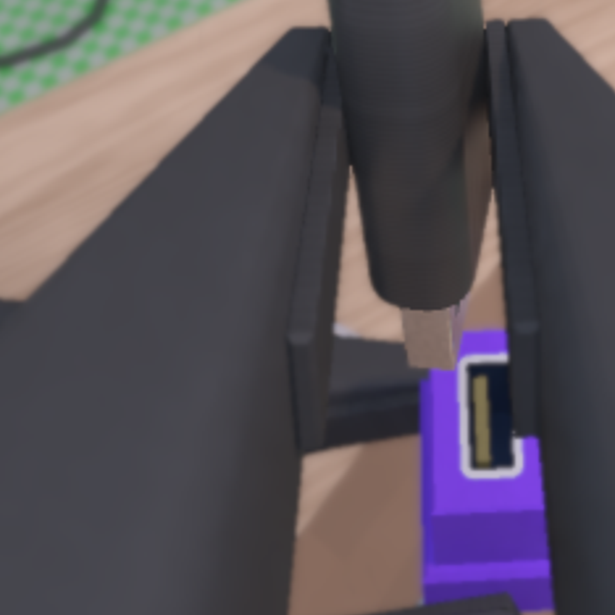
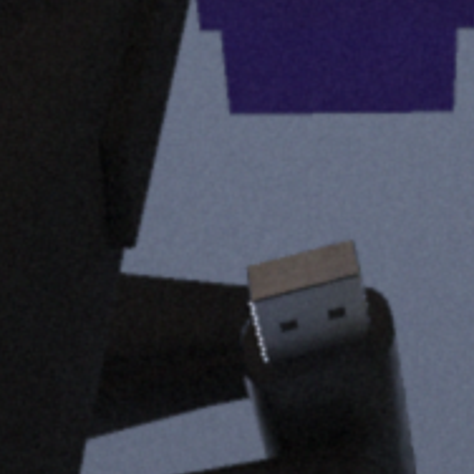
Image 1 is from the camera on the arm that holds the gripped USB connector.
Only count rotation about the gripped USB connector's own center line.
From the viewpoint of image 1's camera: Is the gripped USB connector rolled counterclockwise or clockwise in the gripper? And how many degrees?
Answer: 12° clockwise
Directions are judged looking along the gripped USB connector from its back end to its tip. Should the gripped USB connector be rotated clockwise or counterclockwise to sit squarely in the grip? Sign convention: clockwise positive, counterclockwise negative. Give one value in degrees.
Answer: -12
